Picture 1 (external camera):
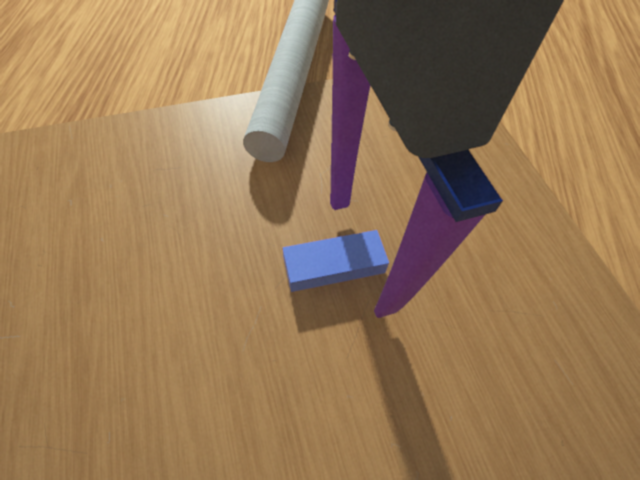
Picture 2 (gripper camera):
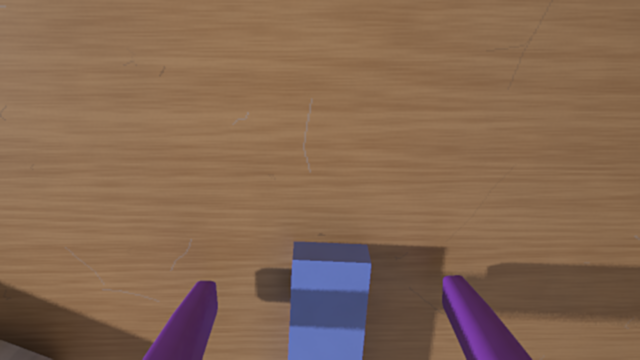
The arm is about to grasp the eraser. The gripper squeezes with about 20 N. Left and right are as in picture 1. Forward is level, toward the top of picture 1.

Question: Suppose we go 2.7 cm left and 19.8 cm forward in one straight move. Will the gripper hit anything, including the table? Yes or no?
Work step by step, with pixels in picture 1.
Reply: Path of the gripper's tip: (360, 254) to (312, 33)
Height above the table: 0.7 cm to 0.7 cm
After 2.2 cm, a finger hits the eraser at (382, 265).
Answer: Yes
